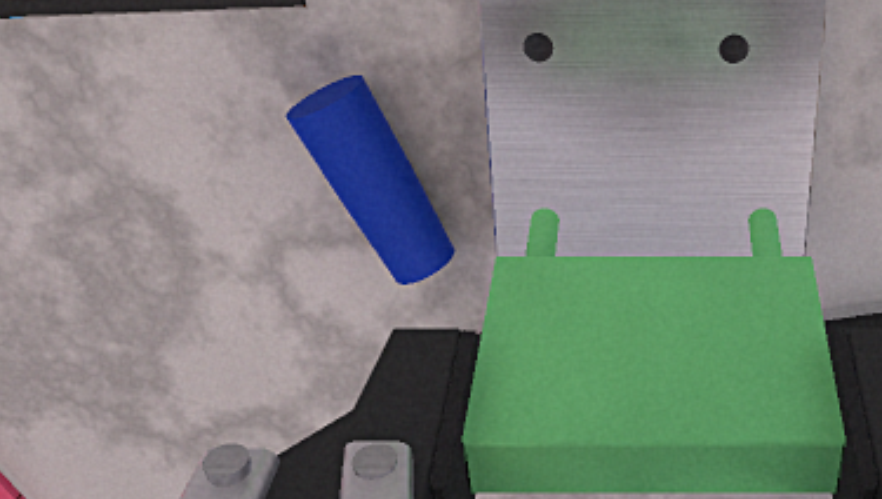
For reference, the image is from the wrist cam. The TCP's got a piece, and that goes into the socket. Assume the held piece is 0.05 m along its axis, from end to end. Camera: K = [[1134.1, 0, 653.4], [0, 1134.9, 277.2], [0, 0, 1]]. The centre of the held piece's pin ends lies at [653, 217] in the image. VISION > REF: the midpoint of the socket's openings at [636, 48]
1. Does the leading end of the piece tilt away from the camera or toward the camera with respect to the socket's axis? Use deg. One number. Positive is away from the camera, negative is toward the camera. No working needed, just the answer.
-7
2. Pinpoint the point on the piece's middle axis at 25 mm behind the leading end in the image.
[653, 326]
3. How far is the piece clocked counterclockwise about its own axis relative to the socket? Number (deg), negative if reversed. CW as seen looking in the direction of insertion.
1
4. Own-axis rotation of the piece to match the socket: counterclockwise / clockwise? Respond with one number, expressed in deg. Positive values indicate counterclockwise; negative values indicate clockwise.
-1
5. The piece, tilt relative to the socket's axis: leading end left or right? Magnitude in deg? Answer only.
0 degrees
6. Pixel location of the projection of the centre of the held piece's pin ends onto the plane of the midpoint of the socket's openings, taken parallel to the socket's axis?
[653, 137]
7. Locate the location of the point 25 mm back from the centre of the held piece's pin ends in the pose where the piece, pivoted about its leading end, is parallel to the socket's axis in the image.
[654, 306]
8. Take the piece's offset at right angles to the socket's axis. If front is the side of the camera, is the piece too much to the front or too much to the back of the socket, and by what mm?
Too much to the back, 16 mm.
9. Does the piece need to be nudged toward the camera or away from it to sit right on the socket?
Toward it
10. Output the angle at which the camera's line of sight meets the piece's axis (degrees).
34
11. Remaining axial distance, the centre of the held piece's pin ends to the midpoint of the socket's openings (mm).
30 mm
